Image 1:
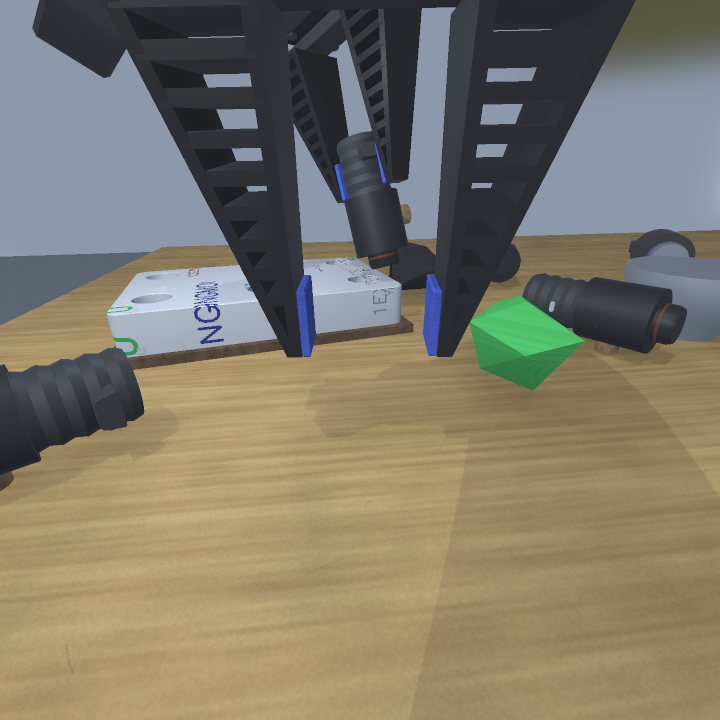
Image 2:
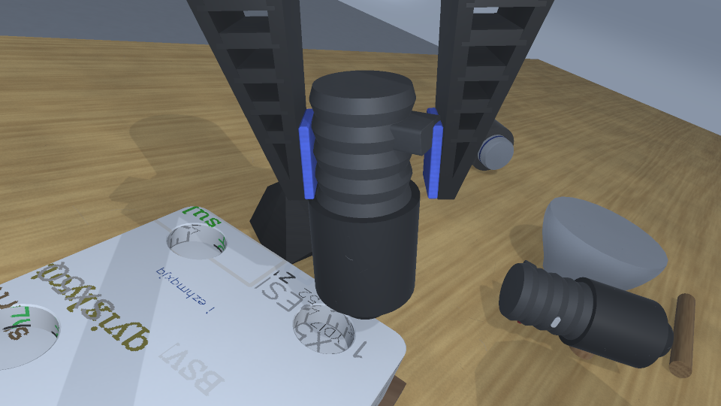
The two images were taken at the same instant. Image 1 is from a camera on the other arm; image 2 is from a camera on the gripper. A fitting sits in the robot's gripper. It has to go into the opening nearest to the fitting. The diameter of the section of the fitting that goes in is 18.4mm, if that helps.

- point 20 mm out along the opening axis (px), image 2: [341, 279]
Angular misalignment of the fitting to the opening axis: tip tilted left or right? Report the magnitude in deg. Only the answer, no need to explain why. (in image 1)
right, 13.0°
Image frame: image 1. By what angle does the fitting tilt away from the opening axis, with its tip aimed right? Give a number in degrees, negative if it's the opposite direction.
13.0
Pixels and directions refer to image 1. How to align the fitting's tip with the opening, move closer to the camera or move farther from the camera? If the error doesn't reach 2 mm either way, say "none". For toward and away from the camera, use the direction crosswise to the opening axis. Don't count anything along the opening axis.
none
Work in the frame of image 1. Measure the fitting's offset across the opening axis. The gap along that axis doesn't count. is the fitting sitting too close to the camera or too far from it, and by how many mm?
too close to the camera, 1 mm
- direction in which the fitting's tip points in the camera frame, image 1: [0.23, 0.95, 0.21]
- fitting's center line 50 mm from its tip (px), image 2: [363, 159]
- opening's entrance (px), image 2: [324, 327]
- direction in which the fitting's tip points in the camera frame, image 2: [0.02, 0.86, 0.51]
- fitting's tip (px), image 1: [385, 266]
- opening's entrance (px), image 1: [364, 278]
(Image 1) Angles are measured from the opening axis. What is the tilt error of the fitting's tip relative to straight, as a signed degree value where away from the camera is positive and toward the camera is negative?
-11.4°
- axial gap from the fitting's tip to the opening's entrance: 8 mm
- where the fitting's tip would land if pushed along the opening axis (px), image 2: [358, 317]
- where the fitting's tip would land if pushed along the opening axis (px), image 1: [385, 279]
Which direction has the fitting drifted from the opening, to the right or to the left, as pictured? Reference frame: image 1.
It has drifted to the right.
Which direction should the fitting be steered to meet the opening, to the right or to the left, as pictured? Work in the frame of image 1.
It should be steered to the left.
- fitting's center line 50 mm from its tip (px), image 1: [366, 178]
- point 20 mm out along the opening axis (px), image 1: [363, 244]
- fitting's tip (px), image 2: [365, 301]
